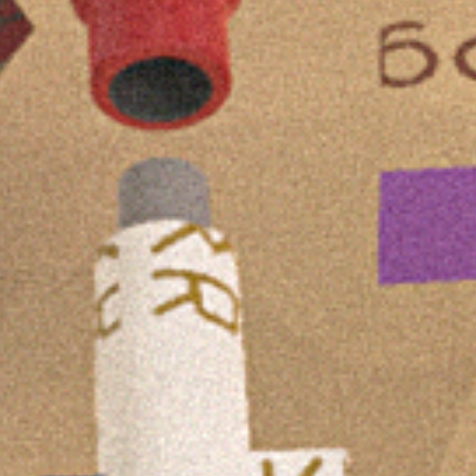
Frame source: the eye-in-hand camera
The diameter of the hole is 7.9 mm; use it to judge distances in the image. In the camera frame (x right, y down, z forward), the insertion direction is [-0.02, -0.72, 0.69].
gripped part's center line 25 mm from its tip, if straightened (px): [175, 465]
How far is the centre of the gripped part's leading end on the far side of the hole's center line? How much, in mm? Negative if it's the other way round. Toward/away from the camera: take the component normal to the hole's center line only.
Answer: 0
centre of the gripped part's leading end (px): [162, 184]
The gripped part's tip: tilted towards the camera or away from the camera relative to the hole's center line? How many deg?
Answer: 0°
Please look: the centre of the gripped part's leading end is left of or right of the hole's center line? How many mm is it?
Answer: 0 mm
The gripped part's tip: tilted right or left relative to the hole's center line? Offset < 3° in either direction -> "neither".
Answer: neither
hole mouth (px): [160, 90]
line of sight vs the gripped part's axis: 53°
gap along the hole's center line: 9 mm
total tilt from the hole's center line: 0°
